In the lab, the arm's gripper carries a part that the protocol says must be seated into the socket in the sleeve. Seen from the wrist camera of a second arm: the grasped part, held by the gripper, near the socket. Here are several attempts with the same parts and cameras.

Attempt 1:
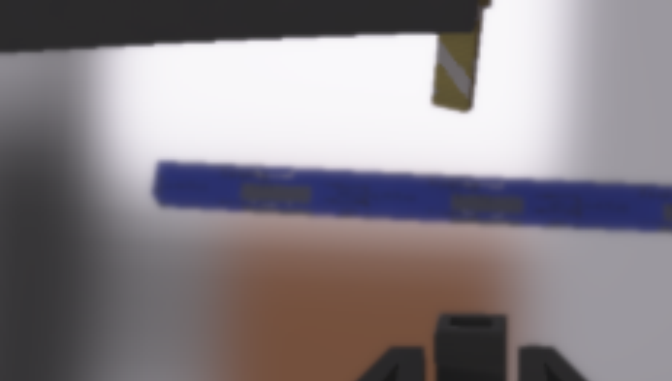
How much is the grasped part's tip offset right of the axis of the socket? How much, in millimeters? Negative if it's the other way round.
-2.4
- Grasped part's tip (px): (451, 107)
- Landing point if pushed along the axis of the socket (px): (453, 324)
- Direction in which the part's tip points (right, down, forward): [-0.10, 0.93, 0.36]
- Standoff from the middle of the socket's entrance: 31.0 mm

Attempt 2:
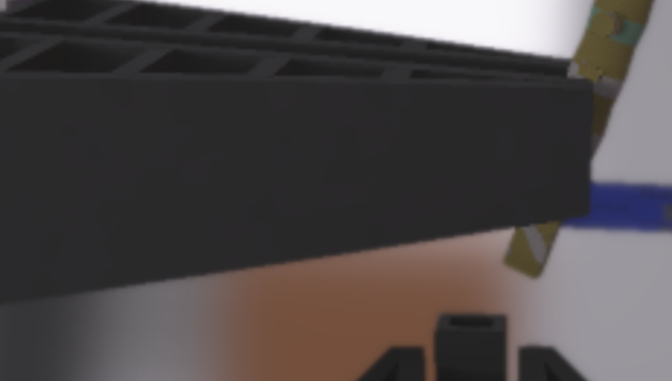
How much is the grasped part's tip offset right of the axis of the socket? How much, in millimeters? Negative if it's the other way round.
6.8
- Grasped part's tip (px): (521, 270)
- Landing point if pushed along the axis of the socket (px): (520, 326)
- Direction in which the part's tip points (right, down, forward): [-0.32, 0.90, 0.29]
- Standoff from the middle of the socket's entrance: 8.4 mm

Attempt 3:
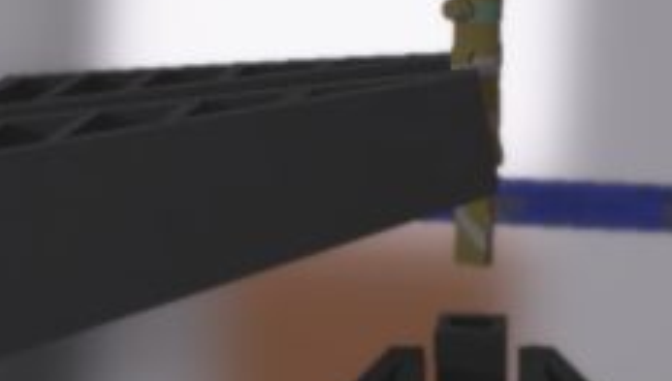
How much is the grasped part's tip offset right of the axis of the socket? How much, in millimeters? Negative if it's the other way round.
0.3
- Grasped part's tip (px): (473, 264)
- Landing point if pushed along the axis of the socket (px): (473, 304)
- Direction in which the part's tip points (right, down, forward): [-0.01, 0.99, 0.12]
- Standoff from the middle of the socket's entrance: 6.3 mm

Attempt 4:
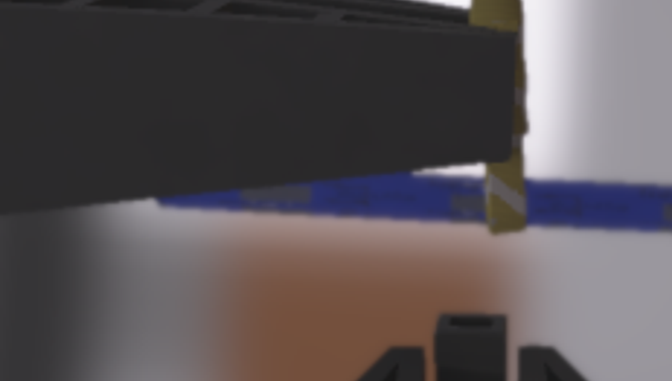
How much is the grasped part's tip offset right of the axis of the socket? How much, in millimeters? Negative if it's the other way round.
5.0
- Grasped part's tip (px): (507, 230)
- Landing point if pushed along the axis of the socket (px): (506, 303)
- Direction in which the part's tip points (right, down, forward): [0.06, 0.96, 0.28]
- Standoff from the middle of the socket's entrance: 11.2 mm

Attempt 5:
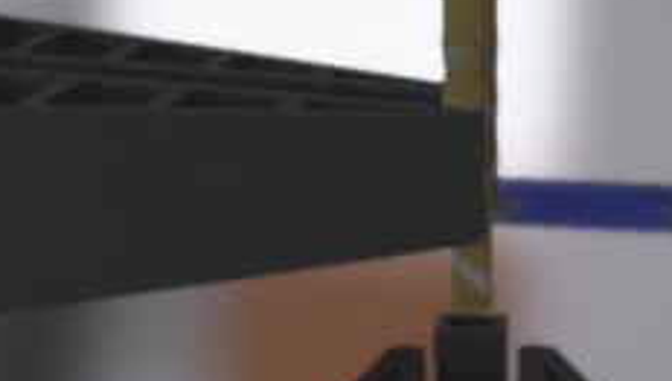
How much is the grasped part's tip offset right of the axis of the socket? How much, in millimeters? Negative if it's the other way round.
0.0
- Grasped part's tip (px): (471, 307)
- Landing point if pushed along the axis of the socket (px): (471, 321)
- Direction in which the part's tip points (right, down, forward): [0.01, 0.96, 0.28]
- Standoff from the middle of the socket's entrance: 2.2 mm

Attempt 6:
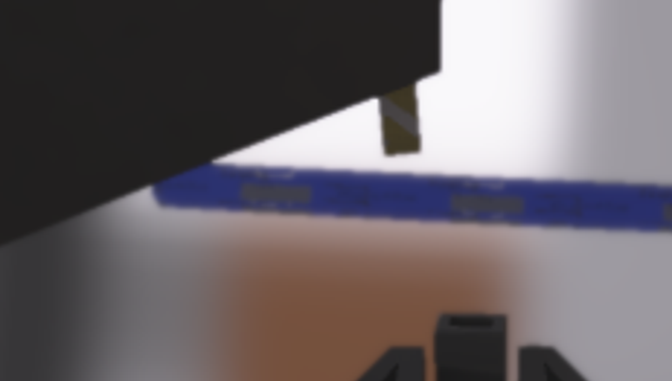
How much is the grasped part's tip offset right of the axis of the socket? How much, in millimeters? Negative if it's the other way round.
-9.2
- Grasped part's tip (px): (402, 152)
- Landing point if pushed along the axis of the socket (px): (406, 305)
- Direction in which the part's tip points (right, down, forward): [0.07, 0.93, 0.37]
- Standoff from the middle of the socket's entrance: 23.0 mm

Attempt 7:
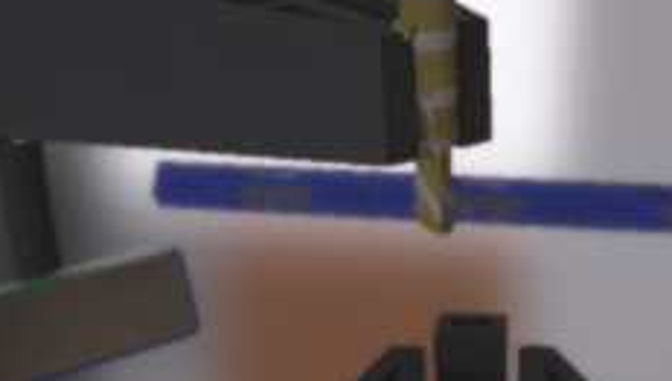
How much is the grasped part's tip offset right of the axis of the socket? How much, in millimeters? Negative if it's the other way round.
-4.8
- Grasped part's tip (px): (435, 226)
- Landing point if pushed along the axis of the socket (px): (436, 321)
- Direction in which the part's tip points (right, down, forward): [0.02, 0.89, 0.46]
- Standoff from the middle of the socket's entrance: 14.1 mm

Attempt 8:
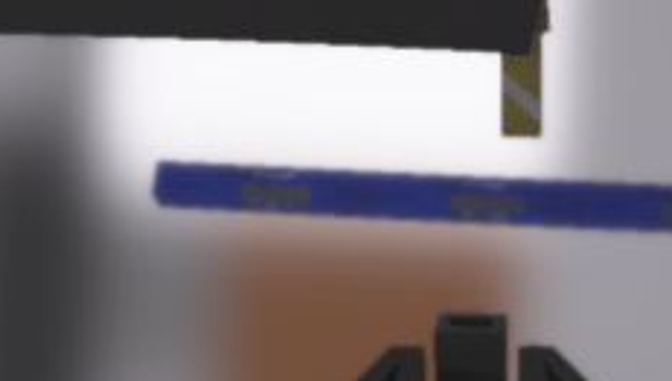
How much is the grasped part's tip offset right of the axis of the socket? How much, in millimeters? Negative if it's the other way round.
6.7
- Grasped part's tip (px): (521, 136)
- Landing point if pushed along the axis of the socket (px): (519, 323)
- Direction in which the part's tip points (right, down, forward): [0.01, 0.95, 0.31]
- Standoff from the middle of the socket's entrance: 26.9 mm
